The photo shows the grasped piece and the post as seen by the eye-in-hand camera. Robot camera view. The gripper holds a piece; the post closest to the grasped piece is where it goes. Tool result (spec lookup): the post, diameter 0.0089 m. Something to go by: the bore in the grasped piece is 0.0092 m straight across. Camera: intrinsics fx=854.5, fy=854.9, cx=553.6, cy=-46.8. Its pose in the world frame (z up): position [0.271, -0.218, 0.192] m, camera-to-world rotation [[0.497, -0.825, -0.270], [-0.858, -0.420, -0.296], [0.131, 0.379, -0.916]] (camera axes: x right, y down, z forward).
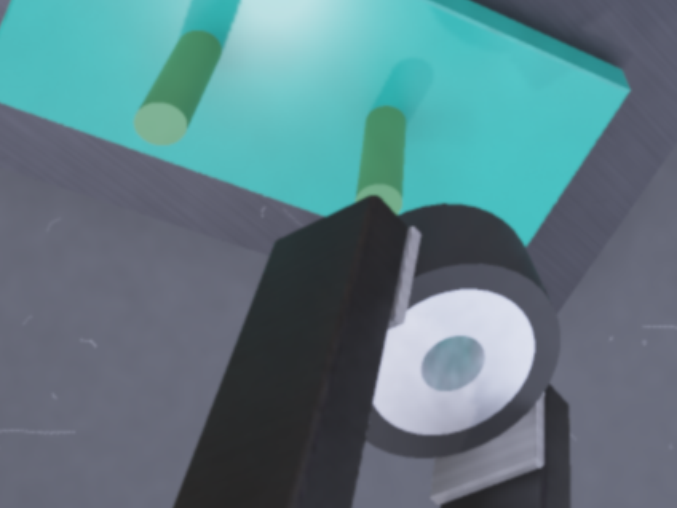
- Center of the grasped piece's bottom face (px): (432, 290)
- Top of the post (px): (378, 203)
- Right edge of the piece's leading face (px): (529, 278)
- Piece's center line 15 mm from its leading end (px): (451, 356)
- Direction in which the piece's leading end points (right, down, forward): [-0.30, -0.26, 0.92]
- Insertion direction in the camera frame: [-0.13, -0.38, 0.92]
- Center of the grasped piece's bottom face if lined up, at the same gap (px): (367, 326)
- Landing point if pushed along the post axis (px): (432, 172)
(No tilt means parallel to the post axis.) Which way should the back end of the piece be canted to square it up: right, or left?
It should be canted left.
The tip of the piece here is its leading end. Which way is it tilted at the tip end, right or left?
left
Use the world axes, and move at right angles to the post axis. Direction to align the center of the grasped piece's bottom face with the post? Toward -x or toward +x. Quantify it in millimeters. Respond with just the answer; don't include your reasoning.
-x, 10.5 mm
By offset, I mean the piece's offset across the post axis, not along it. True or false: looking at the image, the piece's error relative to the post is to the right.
True
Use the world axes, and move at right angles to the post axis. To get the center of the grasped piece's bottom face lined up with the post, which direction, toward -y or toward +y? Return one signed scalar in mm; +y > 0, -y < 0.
+6.1
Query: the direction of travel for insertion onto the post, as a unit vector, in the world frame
[0.00, 0.00, -1.00]
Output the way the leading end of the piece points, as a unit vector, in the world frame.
[-0.18, 0.10, -0.98]
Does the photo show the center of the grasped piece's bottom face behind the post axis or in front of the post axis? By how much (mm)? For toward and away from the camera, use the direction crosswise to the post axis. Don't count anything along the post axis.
In front, 7.1 mm
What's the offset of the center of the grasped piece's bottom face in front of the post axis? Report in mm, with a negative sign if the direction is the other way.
+7.1
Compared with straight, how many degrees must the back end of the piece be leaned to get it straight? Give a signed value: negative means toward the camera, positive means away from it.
+7°
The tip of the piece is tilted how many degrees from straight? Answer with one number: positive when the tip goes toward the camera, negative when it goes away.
-7°
